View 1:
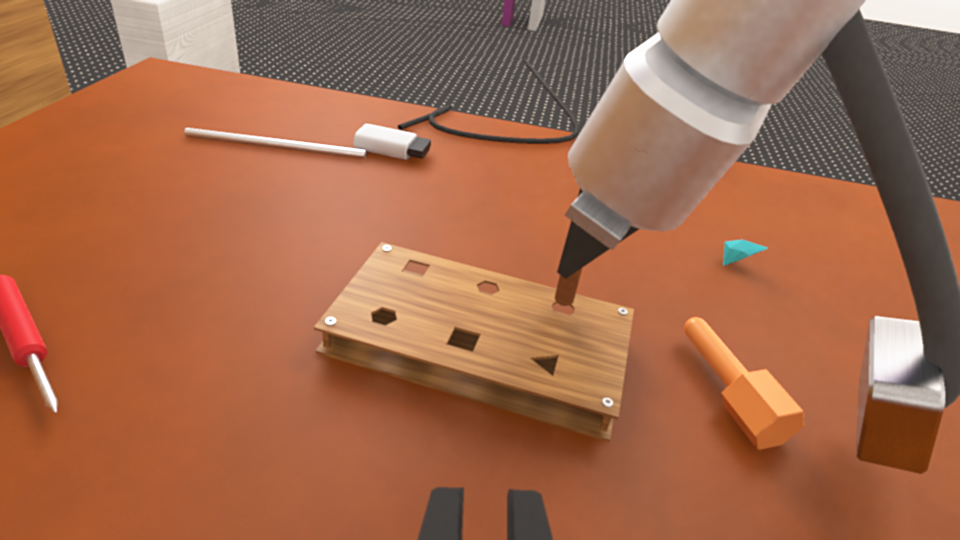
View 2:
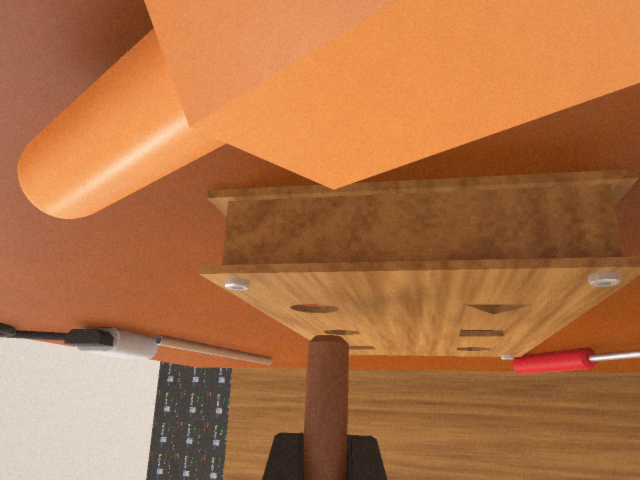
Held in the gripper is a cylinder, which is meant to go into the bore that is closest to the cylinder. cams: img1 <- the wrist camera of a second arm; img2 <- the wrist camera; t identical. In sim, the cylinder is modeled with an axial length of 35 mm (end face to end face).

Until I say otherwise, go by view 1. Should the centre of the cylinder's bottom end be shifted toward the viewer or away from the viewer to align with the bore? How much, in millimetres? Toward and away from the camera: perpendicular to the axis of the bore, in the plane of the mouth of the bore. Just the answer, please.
away, 3.4 mm
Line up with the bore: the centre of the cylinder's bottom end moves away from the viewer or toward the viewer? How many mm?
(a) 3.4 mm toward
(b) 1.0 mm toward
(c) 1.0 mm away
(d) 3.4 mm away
d
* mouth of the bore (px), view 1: (563, 308)
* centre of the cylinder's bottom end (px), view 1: (563, 301)
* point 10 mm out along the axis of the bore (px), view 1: (567, 292)
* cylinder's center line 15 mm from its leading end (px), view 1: (569, 278)
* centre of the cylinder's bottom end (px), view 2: (328, 336)
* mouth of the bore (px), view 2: (314, 308)
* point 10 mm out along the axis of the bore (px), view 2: (313, 351)
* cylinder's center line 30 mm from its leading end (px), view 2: (324, 475)
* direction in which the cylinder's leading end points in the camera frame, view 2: [0.03, -0.95, 0.30]
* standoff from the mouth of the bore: 6.5 mm
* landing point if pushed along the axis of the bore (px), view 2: (329, 309)
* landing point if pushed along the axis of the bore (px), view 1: (561, 311)
